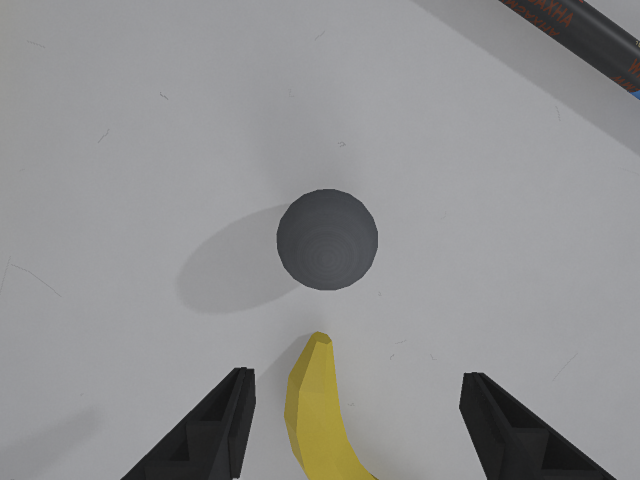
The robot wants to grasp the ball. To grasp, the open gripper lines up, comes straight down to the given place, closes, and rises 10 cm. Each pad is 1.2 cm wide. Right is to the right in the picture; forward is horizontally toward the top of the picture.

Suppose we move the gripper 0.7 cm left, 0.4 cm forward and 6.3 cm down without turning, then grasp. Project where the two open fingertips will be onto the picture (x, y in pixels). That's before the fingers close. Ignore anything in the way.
[260, 279] and [401, 282]

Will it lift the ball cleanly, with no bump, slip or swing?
No.
